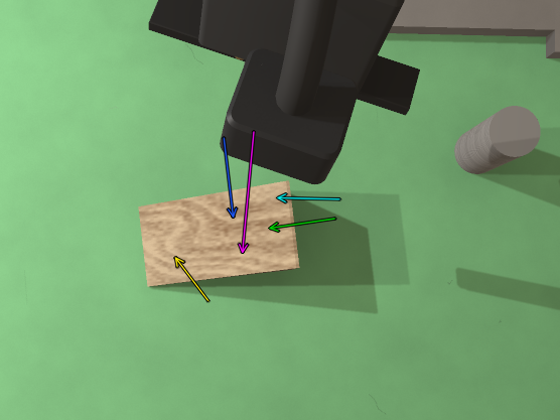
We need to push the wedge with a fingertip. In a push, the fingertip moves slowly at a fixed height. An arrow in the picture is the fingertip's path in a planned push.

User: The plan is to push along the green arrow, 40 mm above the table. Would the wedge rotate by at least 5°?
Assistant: No.
